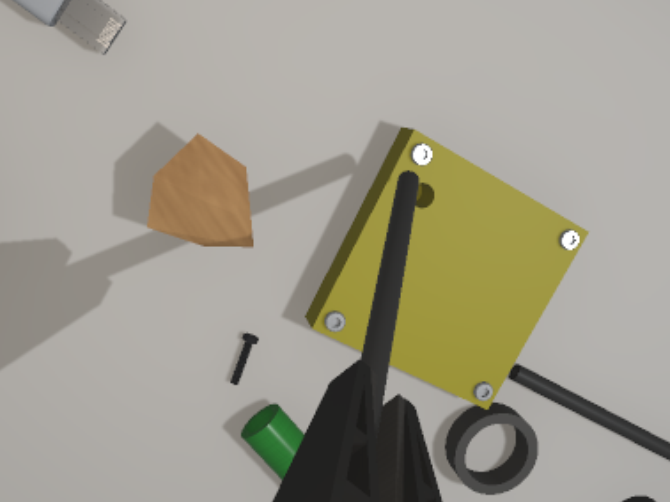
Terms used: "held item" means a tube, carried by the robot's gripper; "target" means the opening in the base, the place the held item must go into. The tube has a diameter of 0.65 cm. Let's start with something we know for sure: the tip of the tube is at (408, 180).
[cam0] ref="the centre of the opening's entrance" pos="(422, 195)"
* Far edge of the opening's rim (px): (433, 200)
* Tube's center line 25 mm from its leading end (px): (400, 222)
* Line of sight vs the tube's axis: 27°
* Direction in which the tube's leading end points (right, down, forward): [0.10, -0.65, 0.75]
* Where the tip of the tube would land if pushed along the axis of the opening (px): (398, 176)
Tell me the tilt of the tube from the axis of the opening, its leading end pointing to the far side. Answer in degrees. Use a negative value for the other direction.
10
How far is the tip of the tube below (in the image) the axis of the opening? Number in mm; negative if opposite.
-2.6
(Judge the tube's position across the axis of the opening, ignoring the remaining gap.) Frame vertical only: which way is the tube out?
Toward the top
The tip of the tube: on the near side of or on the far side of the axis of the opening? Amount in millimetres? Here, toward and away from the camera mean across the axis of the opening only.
9.4 mm to the near side
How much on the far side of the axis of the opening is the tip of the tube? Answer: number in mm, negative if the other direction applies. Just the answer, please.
-9.4
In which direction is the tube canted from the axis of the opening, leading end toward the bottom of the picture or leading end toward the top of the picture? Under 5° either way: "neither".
Up
